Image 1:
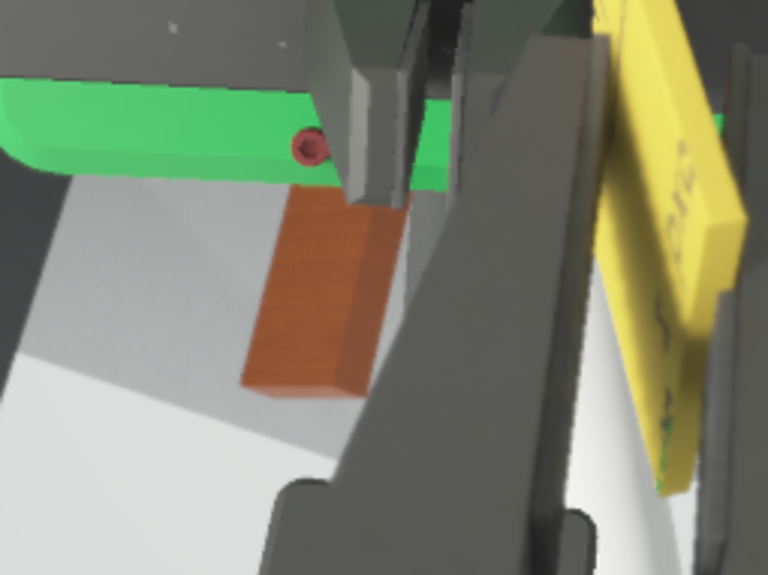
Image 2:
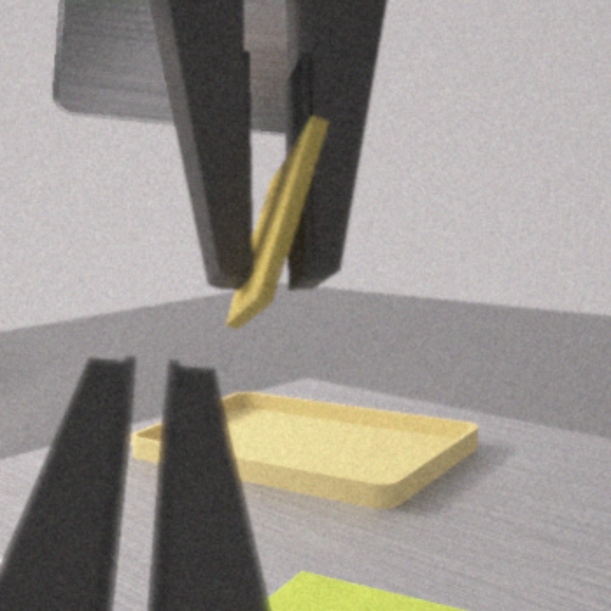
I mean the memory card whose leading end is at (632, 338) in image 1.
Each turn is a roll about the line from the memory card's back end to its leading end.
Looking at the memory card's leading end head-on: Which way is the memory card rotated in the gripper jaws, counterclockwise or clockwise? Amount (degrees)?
clockwise, 18°
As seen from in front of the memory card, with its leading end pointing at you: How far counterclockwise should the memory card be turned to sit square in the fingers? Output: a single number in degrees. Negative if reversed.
18
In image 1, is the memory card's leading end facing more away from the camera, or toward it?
away
